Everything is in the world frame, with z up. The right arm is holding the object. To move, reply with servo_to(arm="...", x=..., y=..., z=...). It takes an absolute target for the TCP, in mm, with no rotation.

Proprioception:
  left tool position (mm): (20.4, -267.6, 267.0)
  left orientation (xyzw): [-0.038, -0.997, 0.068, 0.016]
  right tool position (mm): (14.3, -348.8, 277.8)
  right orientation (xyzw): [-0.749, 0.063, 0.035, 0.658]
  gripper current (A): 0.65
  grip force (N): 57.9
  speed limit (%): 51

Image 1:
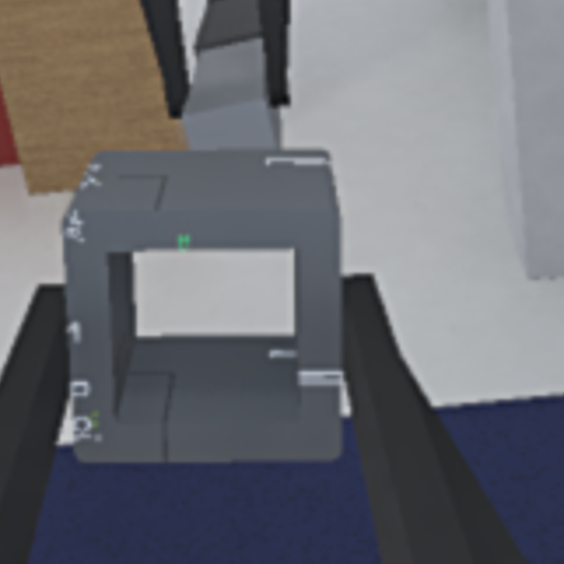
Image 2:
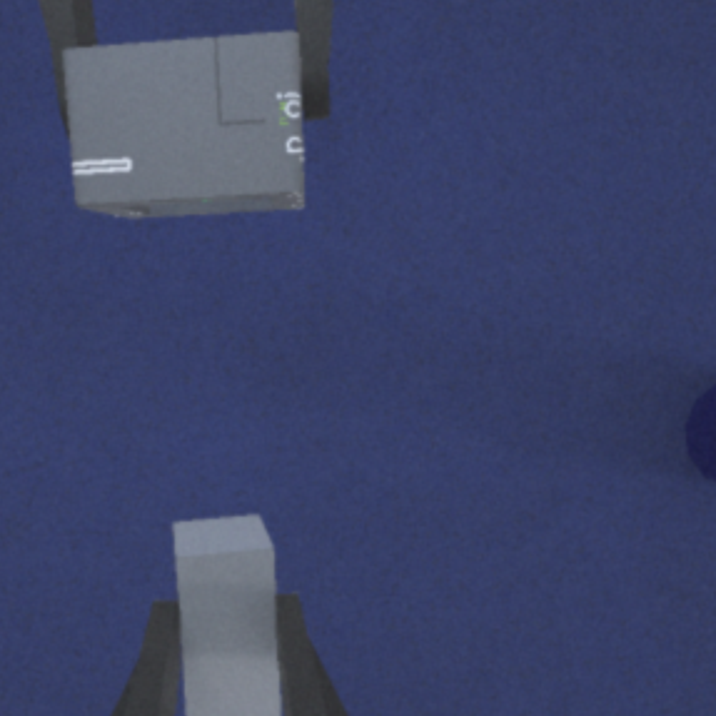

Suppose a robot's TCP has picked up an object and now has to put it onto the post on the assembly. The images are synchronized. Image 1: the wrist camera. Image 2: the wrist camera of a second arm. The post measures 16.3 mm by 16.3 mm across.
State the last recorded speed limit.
51%
